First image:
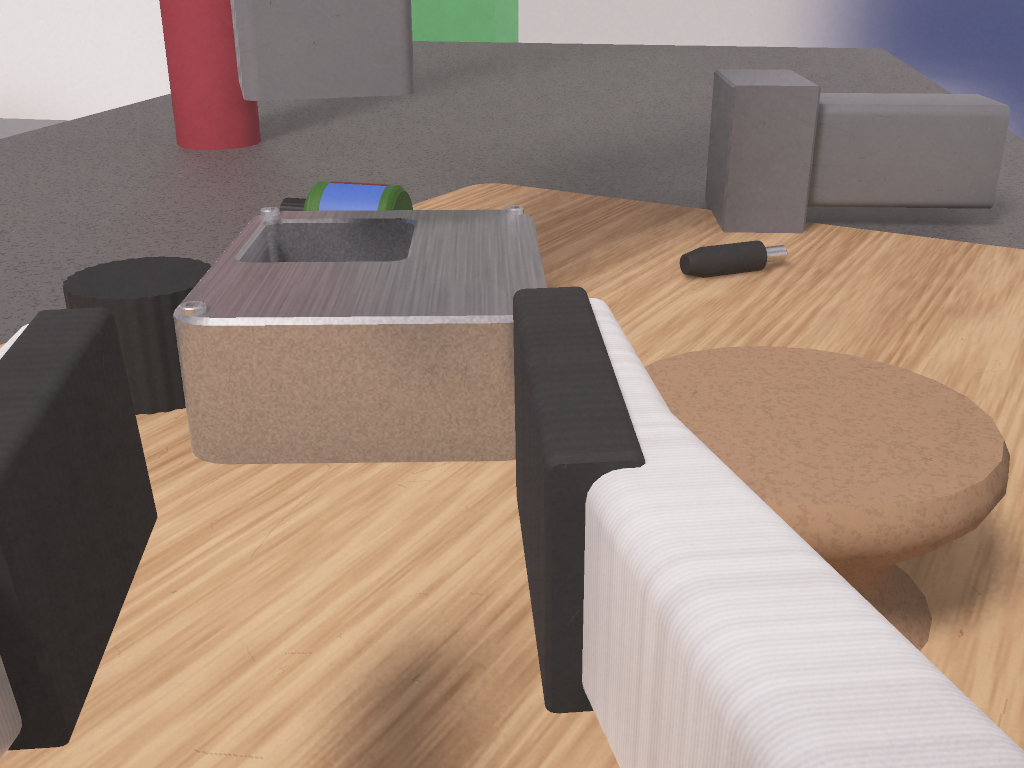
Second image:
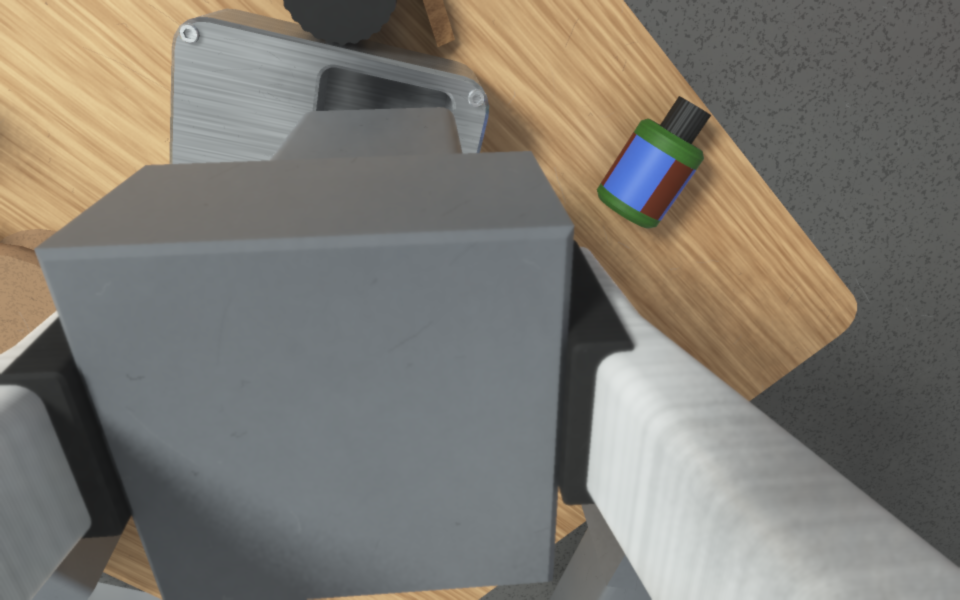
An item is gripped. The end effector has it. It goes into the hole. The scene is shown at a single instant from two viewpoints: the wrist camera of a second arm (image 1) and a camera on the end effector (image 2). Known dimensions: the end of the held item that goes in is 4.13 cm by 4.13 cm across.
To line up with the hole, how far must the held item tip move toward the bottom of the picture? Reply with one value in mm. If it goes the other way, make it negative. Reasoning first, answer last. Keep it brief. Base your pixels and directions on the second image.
Tip at (382, 185), hole at (378, 146)
Gap along the axis ≈ 39.5 mm
Pushed straight in, it lands at (387, 148)
Its miss has a component of 2.1 px toward the bottom of the picture
Scale that way ≈ 3.02 px/mm
Offset = 2.1 / 3.02 = 0.7 mm
So: -0.7
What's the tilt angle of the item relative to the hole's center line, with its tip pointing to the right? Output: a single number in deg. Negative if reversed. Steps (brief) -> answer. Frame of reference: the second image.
Tip at (382, 185)
50 mm back along its center line: (370, 259)
If it were straight, that would be at (374, 260)
The difference has a component of 3.6 px to the left
At about 4.82 px/mm, that's 3.6 / 4.82 = 0.7 mm
Its tail end leans asin(0.7 / 50) = 1° that way, so its tip points to the right
So: 1
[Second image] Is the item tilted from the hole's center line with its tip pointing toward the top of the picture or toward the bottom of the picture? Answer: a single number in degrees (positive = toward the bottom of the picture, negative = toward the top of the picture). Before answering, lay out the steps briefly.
Tip at (382, 185)
50 mm back along its center line: (370, 259)
If it were straight, that would be at (374, 260)
The difference has a component of 0.8 px toward the top of the picture
At about 4.37 px/mm, that's 0.8 / 4.37 = 0.2 mm
Its tail end leans asin(0.2 / 50) = 0° that way
So: 0
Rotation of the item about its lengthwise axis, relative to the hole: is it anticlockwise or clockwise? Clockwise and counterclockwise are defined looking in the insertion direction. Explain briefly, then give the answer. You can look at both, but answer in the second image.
Across its tip, its midline runs from (307, 188) to (457, 182)
Matched to the hole, that would run from (307, 170) to (455, 199)
So it's rolled about 14° anticlockwise
So: Anticlockwise
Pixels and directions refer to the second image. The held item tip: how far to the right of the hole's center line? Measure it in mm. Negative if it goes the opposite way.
2.7
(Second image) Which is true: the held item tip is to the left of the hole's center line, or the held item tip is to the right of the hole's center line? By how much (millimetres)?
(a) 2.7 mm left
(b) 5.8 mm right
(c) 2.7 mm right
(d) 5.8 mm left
c
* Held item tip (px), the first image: (323, 86)
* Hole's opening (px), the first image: (332, 238)
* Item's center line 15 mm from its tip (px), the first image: (318, 25)
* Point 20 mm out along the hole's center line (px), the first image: (326, 164)
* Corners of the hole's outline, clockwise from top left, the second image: (321, 64), (455, 95), (429, 217), (305, 194)
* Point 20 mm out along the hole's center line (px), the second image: (376, 163)
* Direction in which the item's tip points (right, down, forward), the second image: [-0.07, -0.47, 0.88]
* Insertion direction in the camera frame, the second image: [-0.09, -0.47, 0.88]
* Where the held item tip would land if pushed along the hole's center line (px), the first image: (333, 235)
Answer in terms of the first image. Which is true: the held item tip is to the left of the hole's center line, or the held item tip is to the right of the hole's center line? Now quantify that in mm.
Right, 0.5 mm
